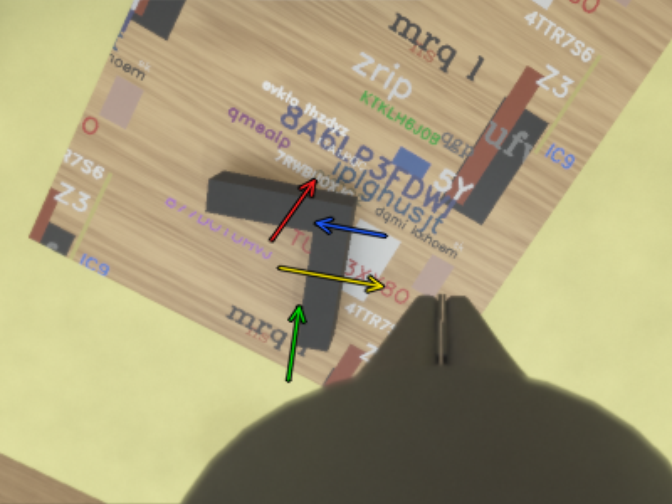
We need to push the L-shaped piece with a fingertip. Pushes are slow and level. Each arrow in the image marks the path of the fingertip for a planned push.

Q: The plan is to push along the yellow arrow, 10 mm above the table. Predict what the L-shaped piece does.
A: It slides, and turns counterclockwise by about 30° (seen from above).

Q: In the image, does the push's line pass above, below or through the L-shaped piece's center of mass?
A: Below it

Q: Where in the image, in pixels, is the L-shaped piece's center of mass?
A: (304, 244)

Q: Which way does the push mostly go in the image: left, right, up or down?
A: right

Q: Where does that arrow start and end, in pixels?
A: From (279, 267) to (381, 286)
